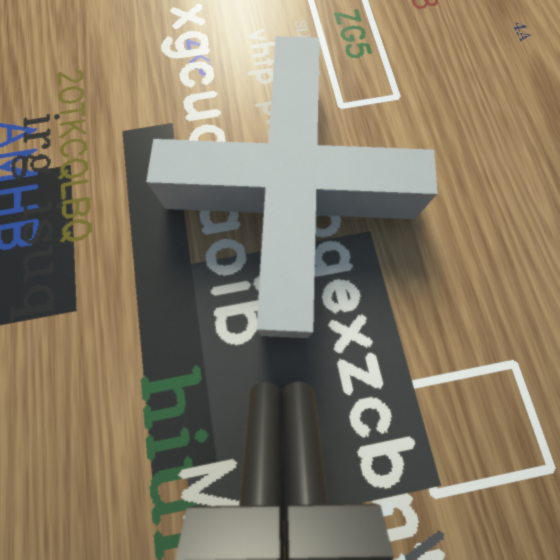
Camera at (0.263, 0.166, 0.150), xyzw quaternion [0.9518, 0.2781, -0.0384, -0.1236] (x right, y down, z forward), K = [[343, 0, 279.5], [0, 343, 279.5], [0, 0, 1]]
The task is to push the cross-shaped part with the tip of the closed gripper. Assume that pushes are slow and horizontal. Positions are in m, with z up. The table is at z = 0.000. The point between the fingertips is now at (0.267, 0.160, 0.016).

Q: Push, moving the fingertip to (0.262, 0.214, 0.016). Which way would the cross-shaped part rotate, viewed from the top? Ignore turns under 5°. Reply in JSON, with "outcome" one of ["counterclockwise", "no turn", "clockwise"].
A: {"outcome": "counterclockwise"}

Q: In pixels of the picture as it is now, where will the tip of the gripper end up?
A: (342, 267)

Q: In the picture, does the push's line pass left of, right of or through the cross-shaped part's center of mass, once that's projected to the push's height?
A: Right of it

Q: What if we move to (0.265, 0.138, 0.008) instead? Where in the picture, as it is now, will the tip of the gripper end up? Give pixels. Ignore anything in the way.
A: (247, 437)

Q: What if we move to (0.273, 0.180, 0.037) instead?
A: (332, 348)

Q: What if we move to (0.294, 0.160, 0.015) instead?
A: (345, 433)

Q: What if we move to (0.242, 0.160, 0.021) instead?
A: (224, 353)
